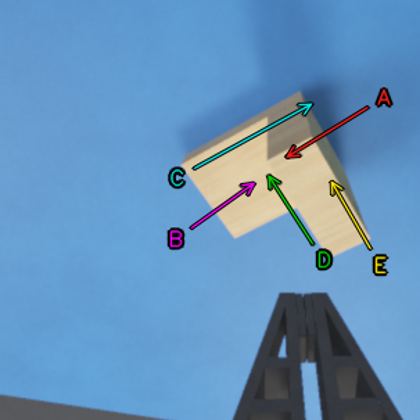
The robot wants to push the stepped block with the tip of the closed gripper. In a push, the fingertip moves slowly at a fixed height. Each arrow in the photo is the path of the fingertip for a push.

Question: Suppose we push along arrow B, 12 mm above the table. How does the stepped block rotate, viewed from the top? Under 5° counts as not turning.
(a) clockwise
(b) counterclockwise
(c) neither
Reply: c
